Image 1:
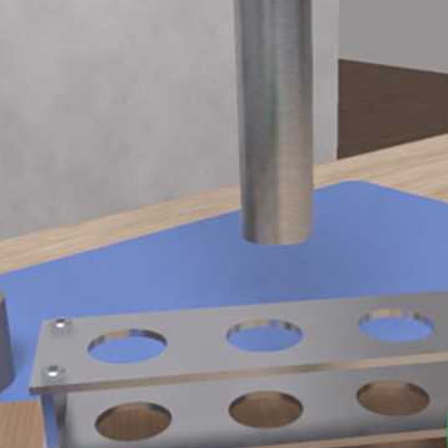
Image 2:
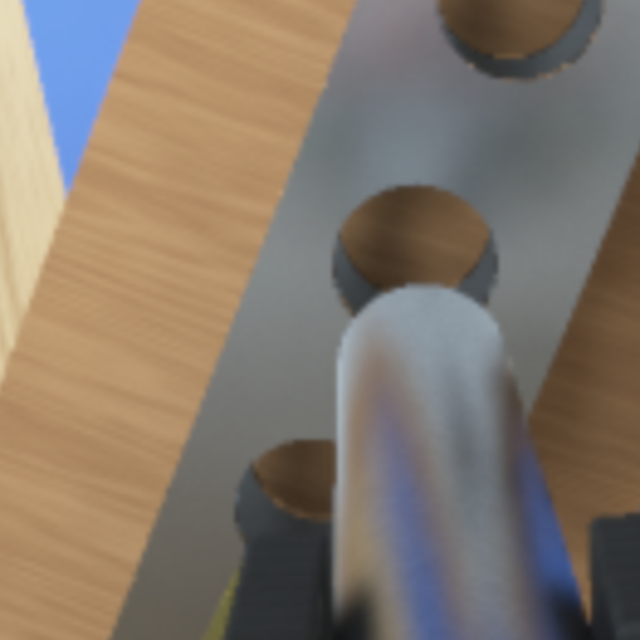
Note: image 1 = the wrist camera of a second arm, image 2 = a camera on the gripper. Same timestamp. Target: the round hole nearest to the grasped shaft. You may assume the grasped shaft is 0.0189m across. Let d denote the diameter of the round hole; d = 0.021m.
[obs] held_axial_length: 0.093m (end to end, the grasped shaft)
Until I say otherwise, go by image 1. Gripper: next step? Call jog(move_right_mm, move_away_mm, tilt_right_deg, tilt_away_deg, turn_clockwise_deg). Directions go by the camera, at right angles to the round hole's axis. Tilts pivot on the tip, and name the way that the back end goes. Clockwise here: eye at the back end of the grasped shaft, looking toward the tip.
jog(-3.9, -3.2, 1, -2, 0)

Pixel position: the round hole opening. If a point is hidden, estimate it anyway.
(264, 334)

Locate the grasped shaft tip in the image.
(277, 234)

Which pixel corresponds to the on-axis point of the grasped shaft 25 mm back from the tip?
(275, 138)

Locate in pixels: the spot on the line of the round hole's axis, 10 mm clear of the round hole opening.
(263, 300)

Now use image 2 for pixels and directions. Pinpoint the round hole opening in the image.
(414, 265)

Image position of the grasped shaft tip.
(422, 365)

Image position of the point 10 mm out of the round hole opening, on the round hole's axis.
(414, 284)

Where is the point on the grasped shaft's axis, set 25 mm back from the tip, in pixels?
(433, 441)

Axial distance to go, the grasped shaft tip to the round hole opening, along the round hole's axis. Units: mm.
27 mm

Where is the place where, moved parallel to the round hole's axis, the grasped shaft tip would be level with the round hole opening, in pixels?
(421, 303)

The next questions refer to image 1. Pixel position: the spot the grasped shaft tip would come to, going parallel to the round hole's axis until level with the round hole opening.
(279, 329)
